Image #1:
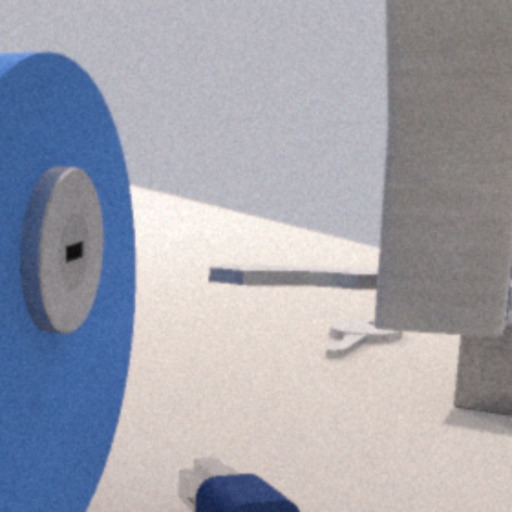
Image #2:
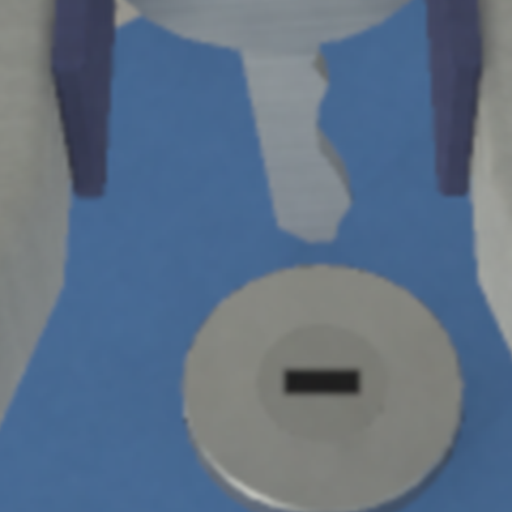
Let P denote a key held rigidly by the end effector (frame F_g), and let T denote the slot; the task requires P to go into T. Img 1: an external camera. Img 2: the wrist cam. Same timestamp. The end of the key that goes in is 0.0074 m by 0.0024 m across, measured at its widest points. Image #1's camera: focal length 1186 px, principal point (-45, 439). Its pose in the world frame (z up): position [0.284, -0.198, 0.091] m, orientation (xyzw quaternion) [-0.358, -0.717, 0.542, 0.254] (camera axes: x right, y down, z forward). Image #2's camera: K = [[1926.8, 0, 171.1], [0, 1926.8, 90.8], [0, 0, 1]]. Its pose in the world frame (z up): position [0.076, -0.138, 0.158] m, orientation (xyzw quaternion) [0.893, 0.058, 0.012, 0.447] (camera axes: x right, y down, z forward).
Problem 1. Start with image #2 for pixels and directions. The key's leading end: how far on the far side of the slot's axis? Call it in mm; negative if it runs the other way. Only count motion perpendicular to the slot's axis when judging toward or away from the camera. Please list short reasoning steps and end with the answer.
Image #2: tip at (321, 230), slot at (322, 381)
Image #1: tip at (210, 273), slot at (74, 251)
Let g be the gap along the axis, d the offset away from image #2's camera, and s the offset to the right in image #2
s ≈ -0.1 mm
In image #2 it looks 13.8 mm out along the axis: 0.48 g + 0.88 d = 13.8
In image #1 it looks 22.6 mm out along the axis: 0.93 g + 0.05 d - 0.37 s = 22.6
Solving: g = 24.1 mm, d = 2.5 mm
Answer: 2.5
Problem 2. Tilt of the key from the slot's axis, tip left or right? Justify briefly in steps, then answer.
Tip at (321, 230)
30 mm back along its center line: (284, 27)
If it were straight, that would be at (321, 26)
The difference has a component of 36.5 px left
At about 12.5 px/mm, that's 36.5 / 12.5 = 2.9 mm
Its rear end leans asin(2.9 / 30) = 6° that way, so its tip points right
Answer: right
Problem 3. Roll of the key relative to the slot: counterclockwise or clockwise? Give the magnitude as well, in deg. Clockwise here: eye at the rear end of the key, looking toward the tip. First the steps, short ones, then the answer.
Across its tip, its midline runs from (309, 231) to (333, 229)
Matched to the slot, that would run from (309, 231) to (333, 229)
So it's rolled about 0°
Answer: 0°
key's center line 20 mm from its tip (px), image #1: (335, 278)
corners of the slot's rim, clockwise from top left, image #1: (65, 246), (82, 240), (82, 257), (65, 263)
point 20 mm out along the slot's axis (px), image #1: (185, 256)
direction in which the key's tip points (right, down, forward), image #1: [-0.93, -0.09, 0.37]
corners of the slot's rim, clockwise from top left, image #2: (283, 369), (360, 369), (361, 394), (283, 394)
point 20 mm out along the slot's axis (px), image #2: (322, 278)
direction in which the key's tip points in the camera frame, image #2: [0.16, 0.60, 0.78]
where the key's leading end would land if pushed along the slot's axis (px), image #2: (321, 359)
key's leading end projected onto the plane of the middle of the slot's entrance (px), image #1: (74, 266)
